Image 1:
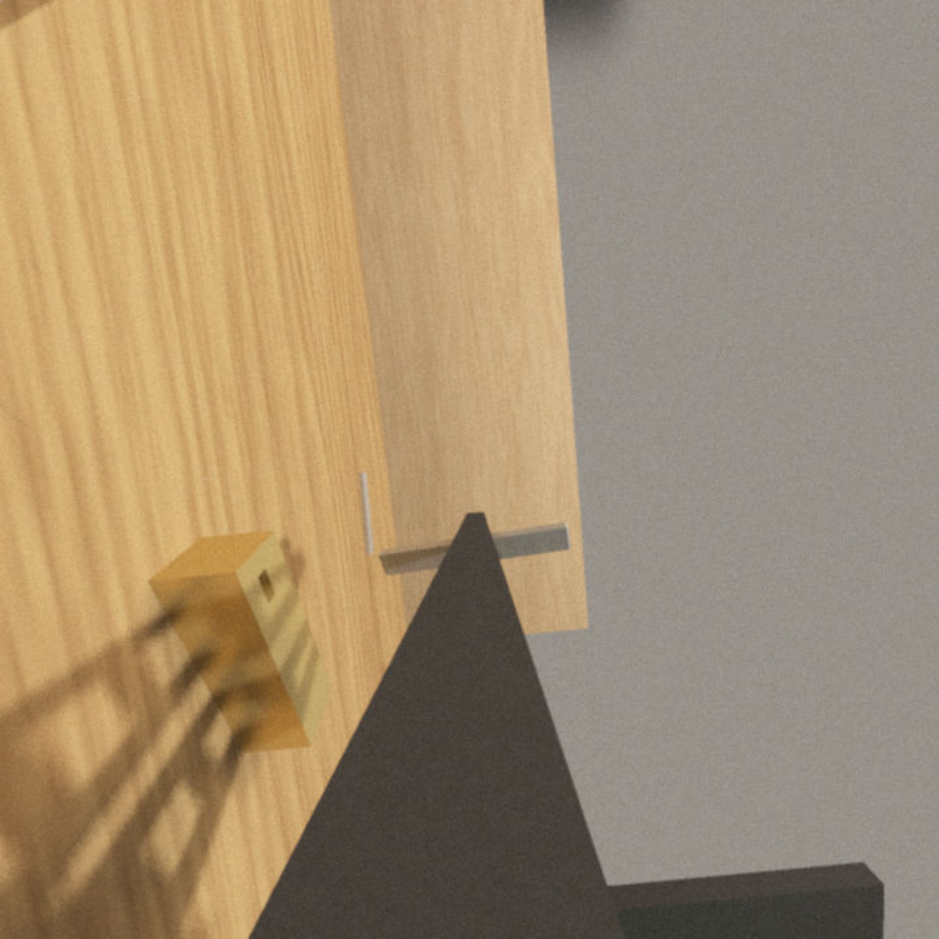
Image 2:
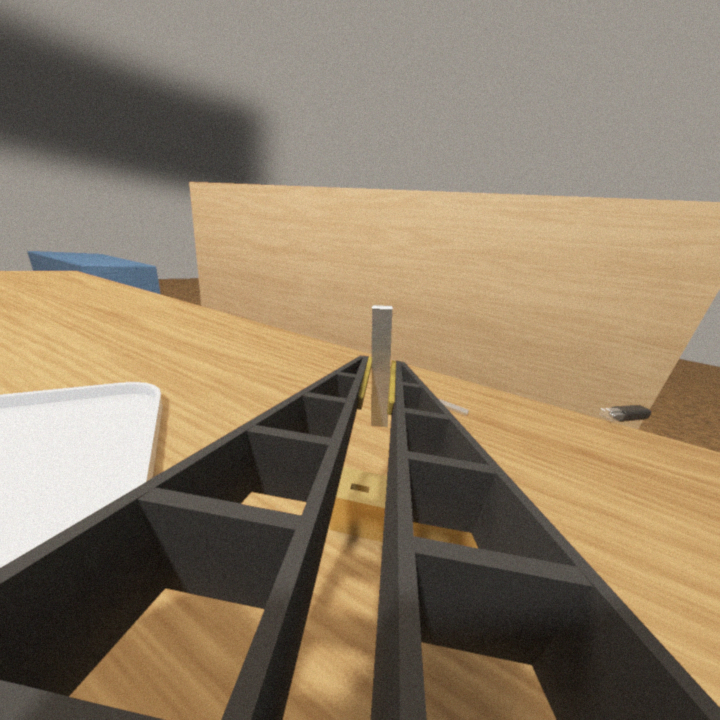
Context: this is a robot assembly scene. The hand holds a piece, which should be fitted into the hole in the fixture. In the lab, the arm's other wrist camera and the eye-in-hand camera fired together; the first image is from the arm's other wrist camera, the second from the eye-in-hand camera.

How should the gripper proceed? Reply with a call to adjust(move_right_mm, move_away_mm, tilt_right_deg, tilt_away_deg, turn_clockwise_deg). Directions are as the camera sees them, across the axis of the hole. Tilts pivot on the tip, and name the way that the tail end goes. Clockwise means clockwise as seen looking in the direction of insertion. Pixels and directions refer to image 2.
adjust(-4.2, -10.4, 7, 4, 2)
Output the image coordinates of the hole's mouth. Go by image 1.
(266, 585)
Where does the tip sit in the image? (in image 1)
(382, 562)
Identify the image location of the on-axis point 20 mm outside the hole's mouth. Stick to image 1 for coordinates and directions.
(343, 578)
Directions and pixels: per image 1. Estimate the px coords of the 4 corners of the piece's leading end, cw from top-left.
(379, 552), (386, 569), (385, 573), (378, 556)
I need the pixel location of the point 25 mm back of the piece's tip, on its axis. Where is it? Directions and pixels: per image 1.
(466, 550)
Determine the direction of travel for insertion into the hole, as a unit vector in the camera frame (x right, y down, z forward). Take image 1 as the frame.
[-1.00, 0.10, 0.00]
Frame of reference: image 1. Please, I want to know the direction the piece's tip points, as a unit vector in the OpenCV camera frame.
[-0.98, 0.17, 0.12]
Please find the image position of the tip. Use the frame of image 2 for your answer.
(379, 425)
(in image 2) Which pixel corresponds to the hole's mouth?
(359, 487)
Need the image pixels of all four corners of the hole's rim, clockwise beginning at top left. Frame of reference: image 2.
(351, 482), (369, 486), (368, 493), (349, 489)
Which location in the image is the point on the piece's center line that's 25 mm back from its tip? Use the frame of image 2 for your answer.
(380, 376)
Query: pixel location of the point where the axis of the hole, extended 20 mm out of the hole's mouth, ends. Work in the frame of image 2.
(365, 452)
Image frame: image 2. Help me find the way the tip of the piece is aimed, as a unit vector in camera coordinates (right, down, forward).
[0.00, 0.90, 0.43]
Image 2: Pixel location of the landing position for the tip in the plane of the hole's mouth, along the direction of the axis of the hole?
(371, 472)
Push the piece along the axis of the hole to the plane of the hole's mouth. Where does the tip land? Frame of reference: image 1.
(289, 572)
